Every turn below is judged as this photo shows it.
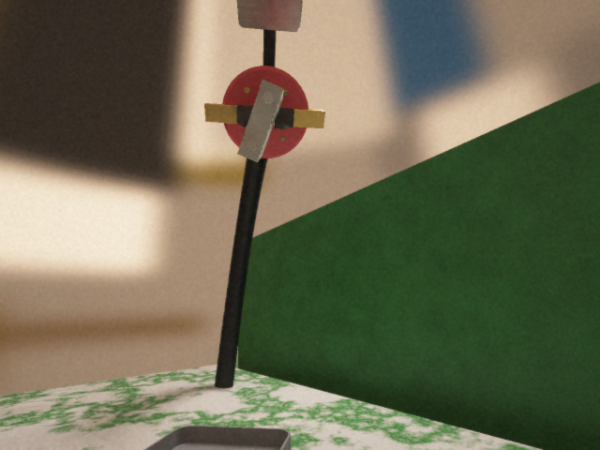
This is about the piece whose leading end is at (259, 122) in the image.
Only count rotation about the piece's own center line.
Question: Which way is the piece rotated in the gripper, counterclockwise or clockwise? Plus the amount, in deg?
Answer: 19° clockwise
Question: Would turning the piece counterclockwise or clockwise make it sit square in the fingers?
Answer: Counterclockwise
